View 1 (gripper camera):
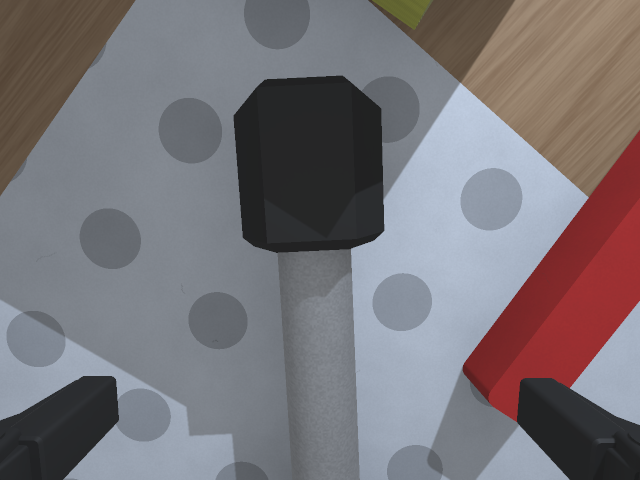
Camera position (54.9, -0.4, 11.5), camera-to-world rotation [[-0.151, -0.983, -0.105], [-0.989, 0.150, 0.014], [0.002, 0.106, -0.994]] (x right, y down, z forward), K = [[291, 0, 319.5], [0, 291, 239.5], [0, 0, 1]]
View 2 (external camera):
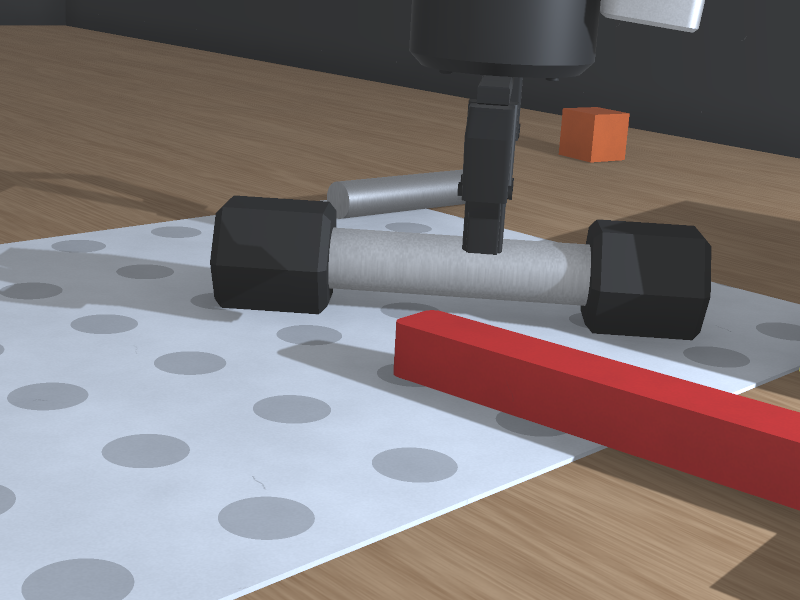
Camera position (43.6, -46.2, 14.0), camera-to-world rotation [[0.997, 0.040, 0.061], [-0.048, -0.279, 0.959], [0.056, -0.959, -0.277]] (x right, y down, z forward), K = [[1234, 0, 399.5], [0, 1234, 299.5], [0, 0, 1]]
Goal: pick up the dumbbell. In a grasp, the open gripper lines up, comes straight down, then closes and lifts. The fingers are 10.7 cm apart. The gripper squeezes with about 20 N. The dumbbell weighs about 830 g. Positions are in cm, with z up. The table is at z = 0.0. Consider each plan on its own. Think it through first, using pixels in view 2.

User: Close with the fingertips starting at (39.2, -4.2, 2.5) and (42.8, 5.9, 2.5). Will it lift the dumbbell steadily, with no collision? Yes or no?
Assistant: Open fingertips: (198, 275) and (309, 217)
Their height above the table: 2.5 cm
Way in: clear.
The fingers overlap it by 1.5 cm from their tips.
They meet a corner or a slope.
That's too steep for friction to hold.
Answer: No

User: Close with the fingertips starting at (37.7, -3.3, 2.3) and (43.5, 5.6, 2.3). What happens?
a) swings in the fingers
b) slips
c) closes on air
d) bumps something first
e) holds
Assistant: Open fingertips: (158, 273) and (324, 224)
Their height above the table: 2.3 cm
Way in: clear.
The fingers overlap it by 1.8 cm from their tips.
They meet a corner or a slope.
That's too steep for friction to hold.
Answer: b
